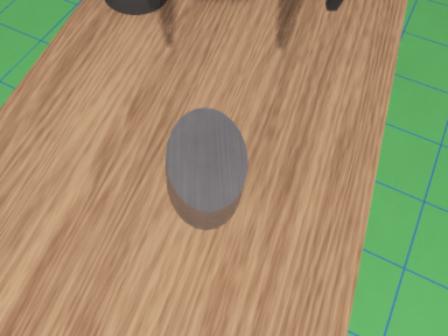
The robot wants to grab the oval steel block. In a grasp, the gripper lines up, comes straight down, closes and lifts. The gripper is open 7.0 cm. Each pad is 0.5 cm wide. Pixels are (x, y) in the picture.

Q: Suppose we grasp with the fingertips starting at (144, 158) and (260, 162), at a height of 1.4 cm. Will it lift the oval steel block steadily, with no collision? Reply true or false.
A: true
